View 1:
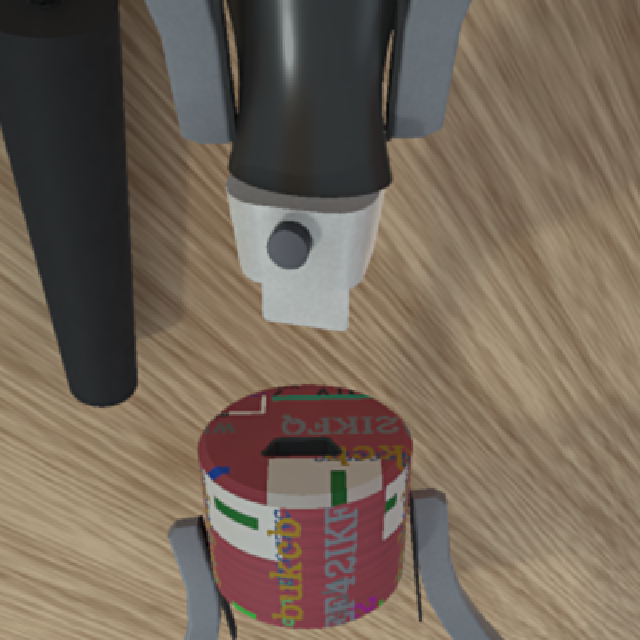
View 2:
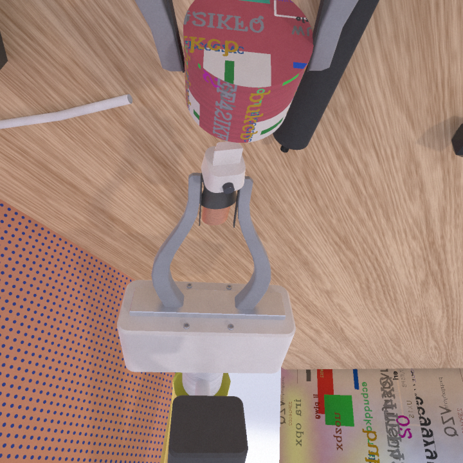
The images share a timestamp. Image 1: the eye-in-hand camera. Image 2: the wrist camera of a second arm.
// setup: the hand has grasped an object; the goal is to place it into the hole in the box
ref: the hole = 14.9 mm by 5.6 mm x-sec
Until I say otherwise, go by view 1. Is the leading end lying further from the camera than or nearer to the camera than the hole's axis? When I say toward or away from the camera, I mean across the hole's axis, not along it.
Nearer

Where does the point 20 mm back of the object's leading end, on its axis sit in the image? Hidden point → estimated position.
(309, 203)

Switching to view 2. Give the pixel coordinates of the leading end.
(228, 145)

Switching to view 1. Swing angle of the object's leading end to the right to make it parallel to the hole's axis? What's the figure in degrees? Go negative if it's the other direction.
1

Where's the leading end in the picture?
(308, 317)

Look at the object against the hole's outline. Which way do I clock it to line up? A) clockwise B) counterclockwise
B

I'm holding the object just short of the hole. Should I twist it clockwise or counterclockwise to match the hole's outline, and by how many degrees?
Counterclockwise, 13 degrees.

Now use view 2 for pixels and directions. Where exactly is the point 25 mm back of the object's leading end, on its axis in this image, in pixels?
(222, 175)

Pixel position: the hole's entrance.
(238, 108)

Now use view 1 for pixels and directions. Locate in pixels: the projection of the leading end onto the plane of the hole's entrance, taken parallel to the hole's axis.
(310, 450)

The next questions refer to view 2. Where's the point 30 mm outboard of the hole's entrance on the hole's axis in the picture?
(230, 146)

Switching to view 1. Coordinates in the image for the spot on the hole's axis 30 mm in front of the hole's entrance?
(298, 298)

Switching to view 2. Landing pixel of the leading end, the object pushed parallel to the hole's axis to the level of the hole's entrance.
(234, 110)

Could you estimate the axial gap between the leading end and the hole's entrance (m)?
0.0272

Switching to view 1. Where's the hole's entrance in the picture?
(302, 446)

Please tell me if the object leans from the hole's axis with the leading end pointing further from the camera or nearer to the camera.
Further

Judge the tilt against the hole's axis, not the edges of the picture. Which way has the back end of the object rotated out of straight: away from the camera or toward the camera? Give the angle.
Toward the camera, 9°

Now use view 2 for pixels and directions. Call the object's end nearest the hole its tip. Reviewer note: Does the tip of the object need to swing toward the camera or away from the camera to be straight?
The tip needs to swing 9° toward the camera.

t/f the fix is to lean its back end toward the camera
false
